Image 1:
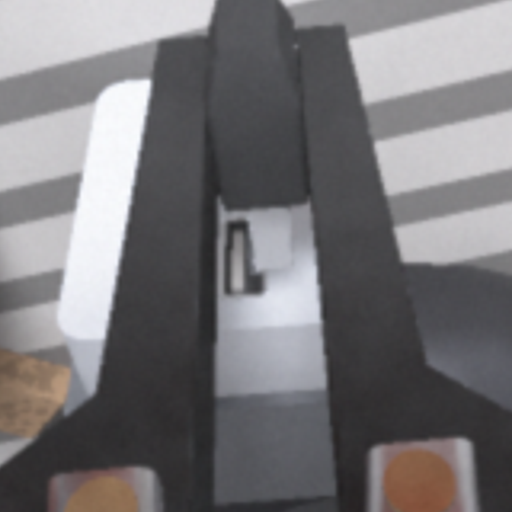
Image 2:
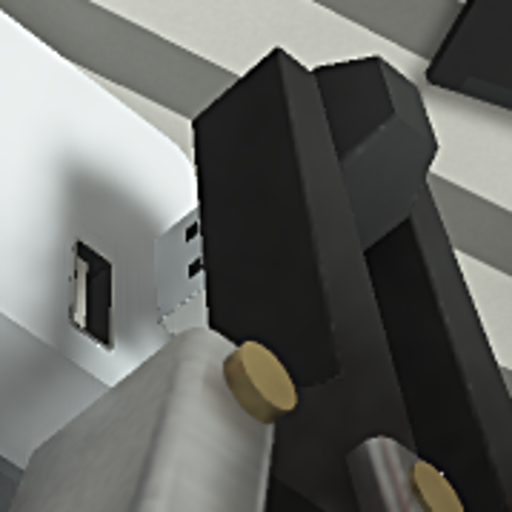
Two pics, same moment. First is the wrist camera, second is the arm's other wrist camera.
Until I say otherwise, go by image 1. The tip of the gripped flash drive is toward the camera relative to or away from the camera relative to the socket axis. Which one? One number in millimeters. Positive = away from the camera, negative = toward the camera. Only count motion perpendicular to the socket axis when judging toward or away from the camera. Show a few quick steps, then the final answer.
Image 1: leading end at (273, 232), socket at (244, 255)
Image 2: leading end at (170, 292), socket at (92, 291)
Let g be the gap along the axis, d the offset away from image 1's camera, and s the offset to the right in image 1
s ≈ 4.1 mm
In image 1 it looks 2.3 mm out along the axis: 0.65 g + 0.76 d - 0.02 s = 2.3
In image 2 it looks 6.1 mm out along the axis: 0.86 g + 0.41 d + 0.31 s = 6.1
Solving: g = 7.0 mm, d = -2.8 mm
So: -2.8
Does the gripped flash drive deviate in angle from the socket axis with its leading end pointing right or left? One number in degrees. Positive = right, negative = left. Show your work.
Leading end at (273, 232)
30 mm back along its center line: (248, 32)
If it were straight, that would be at (249, 35)
The difference has a component of 0.7 px left
At about 9.93 px/mm, that's 0.7 / 9.93 = 0.1 mm
Its back end leans asin(0.1 / 30) = 0° that way
So: 0
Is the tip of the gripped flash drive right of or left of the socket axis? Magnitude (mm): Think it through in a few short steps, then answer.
Leading end at (273, 232), socket at (244, 255)
Gap along the axis ≈ 7.1 mm
Pushed straight in, it lands at (277, 268)
Its miss has a component of 31.6 px right
Scale that way ≈ 7.8 px/mm
Offset = 31.6 / 7.8 = 4.1 mm
So: right, 4.1 mm
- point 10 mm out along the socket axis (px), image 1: (235, 203)
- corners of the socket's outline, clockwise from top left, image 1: (225, 221), (263, 218), (264, 293), (223, 296)
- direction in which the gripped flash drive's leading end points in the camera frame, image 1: [0.05, 0.74, 0.67]
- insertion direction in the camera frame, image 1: [0.05, 0.73, 0.68]
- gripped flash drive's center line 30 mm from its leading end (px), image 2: (390, 113)
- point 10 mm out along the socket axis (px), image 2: (159, 237)
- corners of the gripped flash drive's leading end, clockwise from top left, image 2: (152, 241), (183, 263), (190, 347), (157, 324)
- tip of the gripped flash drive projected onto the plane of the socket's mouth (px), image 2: (123, 330)
